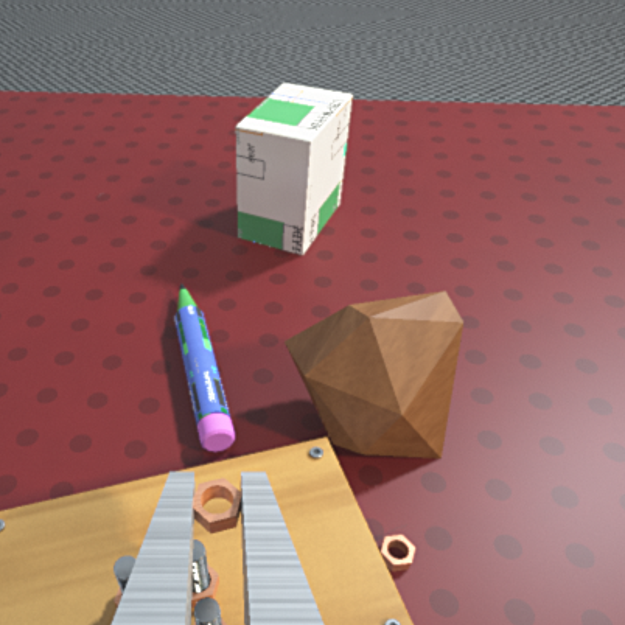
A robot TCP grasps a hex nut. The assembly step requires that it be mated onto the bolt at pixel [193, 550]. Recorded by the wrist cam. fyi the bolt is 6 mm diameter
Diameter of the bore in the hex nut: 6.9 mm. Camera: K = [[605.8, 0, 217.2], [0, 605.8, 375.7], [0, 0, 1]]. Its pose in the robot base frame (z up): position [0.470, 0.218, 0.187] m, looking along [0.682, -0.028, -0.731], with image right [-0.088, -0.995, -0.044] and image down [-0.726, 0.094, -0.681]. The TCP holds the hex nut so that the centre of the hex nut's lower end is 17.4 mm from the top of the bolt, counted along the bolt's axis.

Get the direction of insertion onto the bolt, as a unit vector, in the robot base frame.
[0.00, 0.00, -1.00]
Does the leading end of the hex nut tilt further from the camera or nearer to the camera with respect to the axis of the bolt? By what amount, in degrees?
0°
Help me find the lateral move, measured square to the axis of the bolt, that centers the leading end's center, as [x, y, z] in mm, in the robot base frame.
[0.7, 6.6, 0.0]
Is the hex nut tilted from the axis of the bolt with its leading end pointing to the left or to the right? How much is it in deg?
0°
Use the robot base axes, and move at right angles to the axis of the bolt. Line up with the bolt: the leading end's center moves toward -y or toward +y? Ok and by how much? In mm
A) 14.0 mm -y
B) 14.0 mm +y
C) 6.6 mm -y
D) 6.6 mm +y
D
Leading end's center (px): [217, 511]
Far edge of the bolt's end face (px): [191, 539]
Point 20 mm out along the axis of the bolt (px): [186, 506]
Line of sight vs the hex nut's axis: 30°
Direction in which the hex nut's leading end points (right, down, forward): [0.04, 0.68, 0.73]
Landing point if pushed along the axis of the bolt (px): [221, 549]
